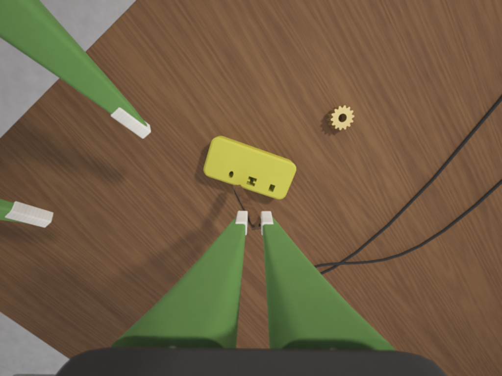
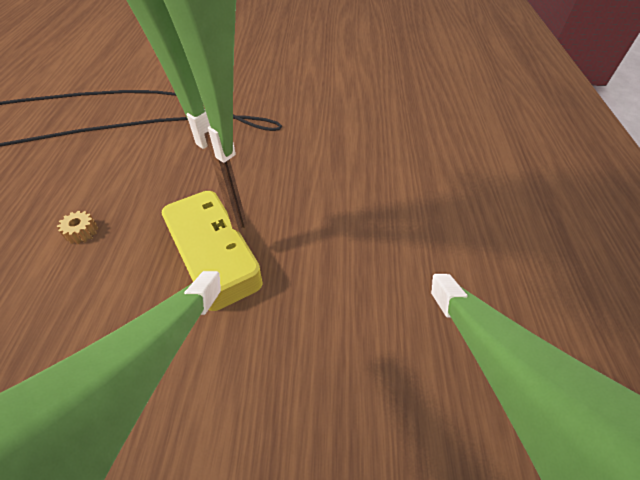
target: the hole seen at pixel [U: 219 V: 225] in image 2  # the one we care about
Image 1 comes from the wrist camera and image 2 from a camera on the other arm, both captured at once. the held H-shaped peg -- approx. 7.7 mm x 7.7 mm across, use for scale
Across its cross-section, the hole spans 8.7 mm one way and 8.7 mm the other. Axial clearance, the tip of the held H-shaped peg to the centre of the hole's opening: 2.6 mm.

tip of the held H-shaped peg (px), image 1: x=236, y=188
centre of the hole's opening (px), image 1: x=251, y=181
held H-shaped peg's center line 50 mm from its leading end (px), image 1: x=250, y=212
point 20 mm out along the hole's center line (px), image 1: x=251, y=187
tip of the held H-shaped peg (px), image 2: x=240, y=227
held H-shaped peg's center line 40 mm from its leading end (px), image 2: x=225, y=175
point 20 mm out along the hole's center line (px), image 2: x=213, y=205
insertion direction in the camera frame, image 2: [-0.03, 0.63, 0.77]
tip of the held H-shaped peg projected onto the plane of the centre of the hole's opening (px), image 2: x=240, y=230
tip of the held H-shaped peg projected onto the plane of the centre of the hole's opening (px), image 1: x=237, y=187
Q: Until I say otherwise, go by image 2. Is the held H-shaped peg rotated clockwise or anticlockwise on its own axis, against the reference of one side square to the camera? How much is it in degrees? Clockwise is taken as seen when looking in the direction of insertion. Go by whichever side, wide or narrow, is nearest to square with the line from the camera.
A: Hard to tell from this view: probably between 14° anticlockwise and 44° anticlockwise. A closer look or another angle would help.
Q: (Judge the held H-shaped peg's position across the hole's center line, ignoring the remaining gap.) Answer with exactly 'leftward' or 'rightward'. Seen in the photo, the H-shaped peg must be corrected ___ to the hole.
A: leftward
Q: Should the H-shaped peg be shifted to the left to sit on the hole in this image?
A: Yes
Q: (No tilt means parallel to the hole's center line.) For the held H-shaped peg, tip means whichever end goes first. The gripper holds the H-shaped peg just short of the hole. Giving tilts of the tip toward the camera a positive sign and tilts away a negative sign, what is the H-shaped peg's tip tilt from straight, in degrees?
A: +17°
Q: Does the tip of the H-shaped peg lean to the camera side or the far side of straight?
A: It leans to the camera side, by 17°.
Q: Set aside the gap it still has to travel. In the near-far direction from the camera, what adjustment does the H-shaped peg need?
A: Move it farther from the camera.
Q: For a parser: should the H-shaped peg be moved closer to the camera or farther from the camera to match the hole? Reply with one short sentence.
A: It should be moved farther from the camera.
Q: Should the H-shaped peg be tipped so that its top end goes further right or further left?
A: right
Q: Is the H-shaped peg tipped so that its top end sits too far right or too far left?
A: left
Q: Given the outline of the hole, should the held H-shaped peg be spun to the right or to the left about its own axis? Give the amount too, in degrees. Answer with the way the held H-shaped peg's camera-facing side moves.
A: Hard to tell from this view: probably between 24° left and 5° right. I'd look again from closer, or from another side.
